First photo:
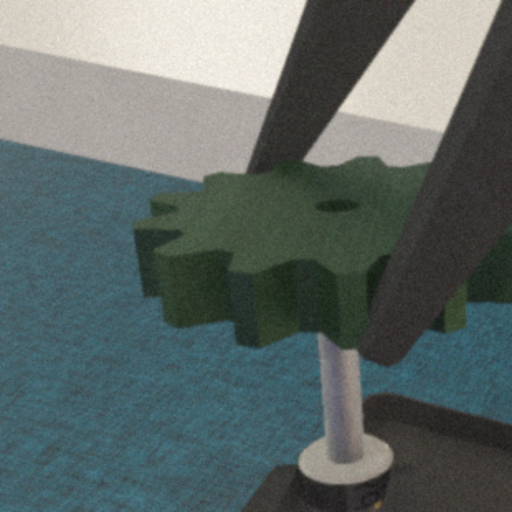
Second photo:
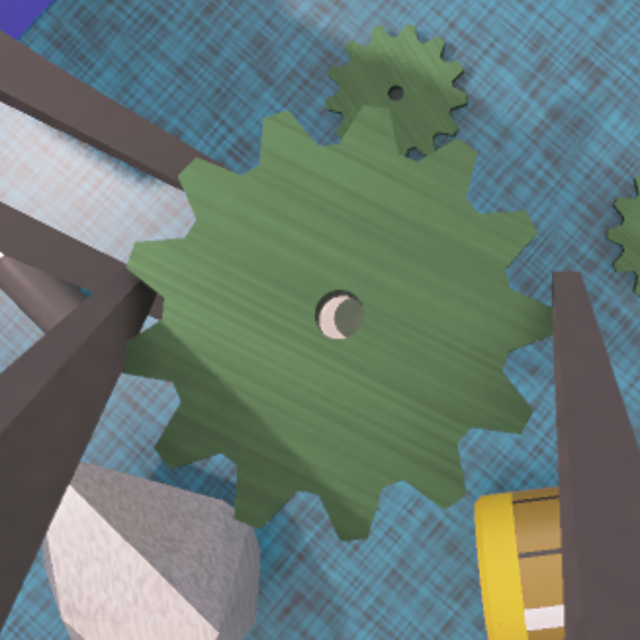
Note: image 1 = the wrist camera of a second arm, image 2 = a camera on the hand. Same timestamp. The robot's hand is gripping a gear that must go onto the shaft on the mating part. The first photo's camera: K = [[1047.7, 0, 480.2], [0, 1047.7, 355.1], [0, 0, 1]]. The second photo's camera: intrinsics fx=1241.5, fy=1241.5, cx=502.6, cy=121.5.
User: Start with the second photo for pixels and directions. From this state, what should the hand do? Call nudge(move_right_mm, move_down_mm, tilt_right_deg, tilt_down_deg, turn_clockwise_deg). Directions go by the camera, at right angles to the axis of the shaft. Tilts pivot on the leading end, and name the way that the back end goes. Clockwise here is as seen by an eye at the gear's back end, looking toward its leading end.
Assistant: nudge(0.9, -0.8, -1, 0, 0)

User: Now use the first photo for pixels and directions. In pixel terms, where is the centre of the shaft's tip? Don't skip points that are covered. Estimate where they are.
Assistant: (337, 324)

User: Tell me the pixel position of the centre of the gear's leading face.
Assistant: (341, 270)

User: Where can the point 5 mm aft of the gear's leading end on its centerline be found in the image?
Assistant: (339, 232)

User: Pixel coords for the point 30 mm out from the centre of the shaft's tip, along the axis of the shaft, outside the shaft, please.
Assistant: (321, 86)

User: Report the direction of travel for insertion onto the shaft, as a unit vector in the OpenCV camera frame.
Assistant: [0.00, 0.90, 0.45]

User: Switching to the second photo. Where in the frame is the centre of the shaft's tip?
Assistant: (354, 317)

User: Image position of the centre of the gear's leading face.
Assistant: (342, 319)

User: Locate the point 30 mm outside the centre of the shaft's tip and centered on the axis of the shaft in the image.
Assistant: (336, 293)

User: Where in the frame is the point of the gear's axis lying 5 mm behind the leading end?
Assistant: (340, 316)

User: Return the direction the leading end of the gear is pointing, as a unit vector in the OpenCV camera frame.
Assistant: [-0.08, 0.23, 0.97]

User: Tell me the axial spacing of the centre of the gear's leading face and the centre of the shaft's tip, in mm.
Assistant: 7.5 mm

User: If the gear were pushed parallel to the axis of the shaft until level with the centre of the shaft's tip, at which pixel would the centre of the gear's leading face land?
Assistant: (347, 324)

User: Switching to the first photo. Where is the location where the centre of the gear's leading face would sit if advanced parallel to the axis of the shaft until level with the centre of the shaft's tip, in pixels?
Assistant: (345, 325)
